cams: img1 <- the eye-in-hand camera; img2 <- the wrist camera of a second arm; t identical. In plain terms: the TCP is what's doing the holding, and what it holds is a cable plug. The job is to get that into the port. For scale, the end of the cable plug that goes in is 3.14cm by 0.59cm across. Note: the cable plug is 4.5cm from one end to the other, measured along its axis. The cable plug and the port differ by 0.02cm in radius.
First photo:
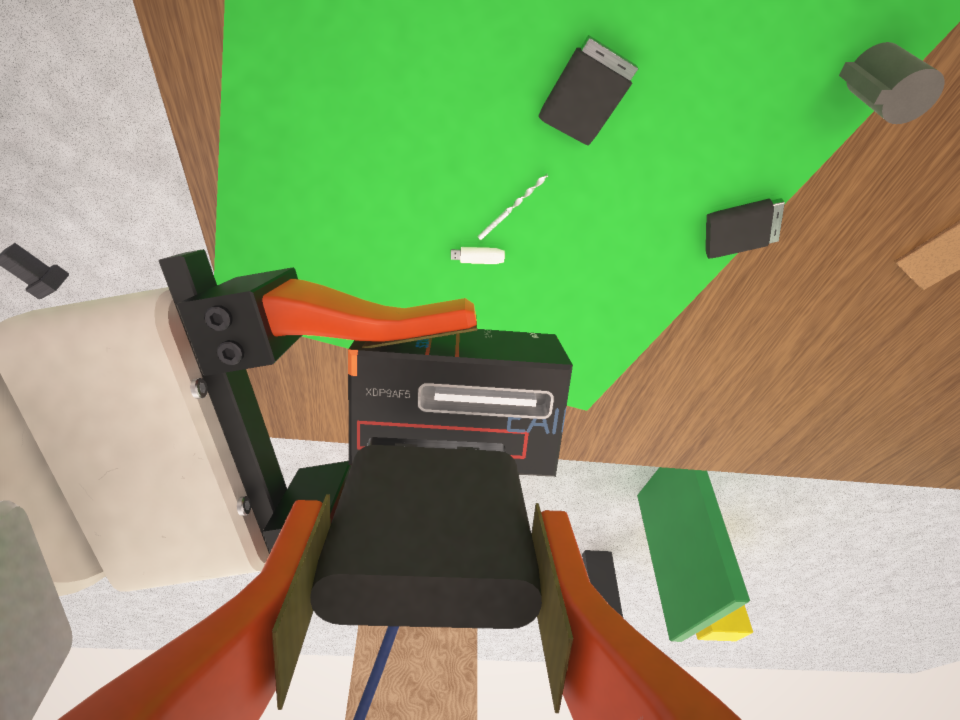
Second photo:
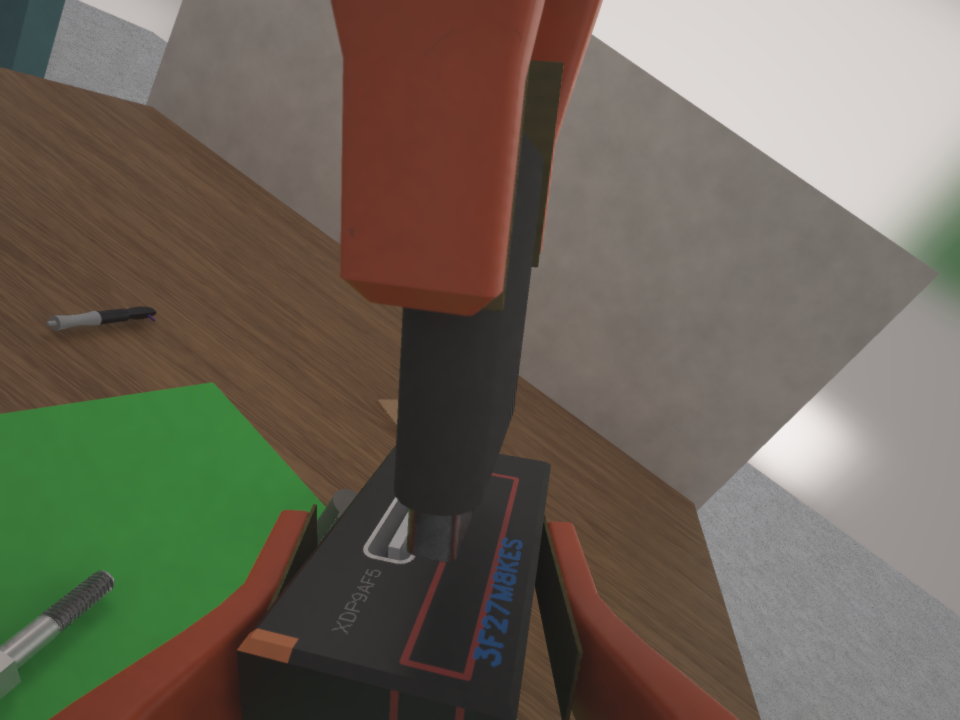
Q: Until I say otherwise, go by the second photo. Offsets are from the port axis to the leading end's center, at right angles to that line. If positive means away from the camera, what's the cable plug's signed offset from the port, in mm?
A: -12.7 mm
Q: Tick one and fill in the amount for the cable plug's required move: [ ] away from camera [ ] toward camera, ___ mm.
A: Away from camera, 12.7 mm
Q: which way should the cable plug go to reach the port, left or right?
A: left
